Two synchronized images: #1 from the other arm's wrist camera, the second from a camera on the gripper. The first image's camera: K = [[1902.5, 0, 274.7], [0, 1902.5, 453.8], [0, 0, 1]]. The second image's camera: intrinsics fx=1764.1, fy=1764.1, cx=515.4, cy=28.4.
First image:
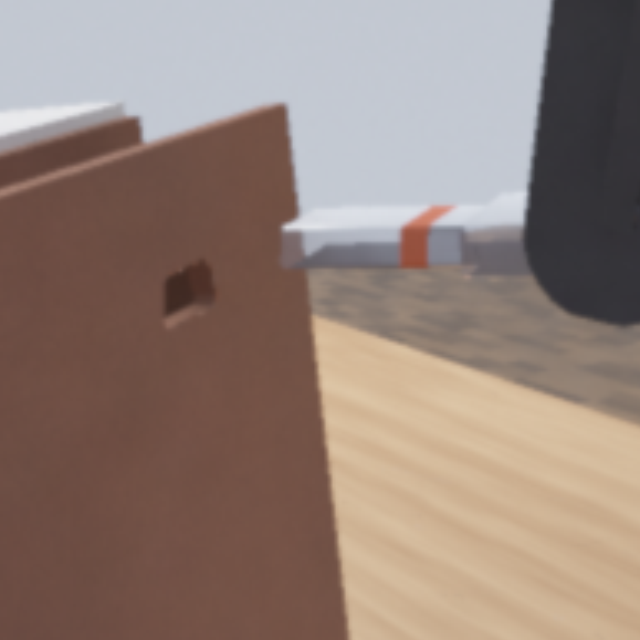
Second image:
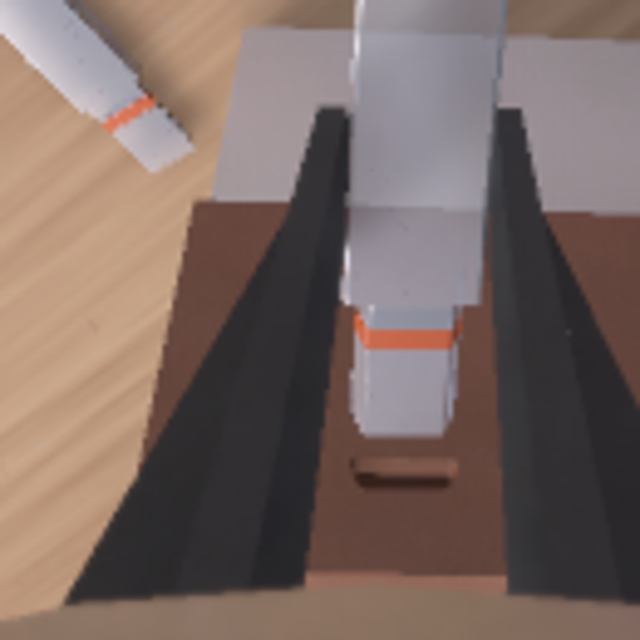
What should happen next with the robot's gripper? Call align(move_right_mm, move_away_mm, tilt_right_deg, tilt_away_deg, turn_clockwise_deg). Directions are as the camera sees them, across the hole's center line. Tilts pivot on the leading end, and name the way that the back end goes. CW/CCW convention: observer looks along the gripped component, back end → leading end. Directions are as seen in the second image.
align(0.4, 4.7, -1, -2, 3)
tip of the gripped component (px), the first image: (301, 236)
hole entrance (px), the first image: (190, 292)
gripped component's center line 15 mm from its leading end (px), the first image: (454, 234)
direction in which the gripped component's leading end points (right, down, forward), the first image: [-0.91, -0.03, 0.41]
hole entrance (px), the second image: (403, 473)
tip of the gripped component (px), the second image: (402, 424)
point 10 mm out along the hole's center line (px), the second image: (406, 407)
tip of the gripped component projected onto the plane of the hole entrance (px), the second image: (399, 504)
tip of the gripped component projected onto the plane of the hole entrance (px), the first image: (185, 243)
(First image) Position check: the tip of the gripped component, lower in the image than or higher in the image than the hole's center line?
higher
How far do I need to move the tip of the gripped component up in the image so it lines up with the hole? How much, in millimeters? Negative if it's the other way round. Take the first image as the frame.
-4.7
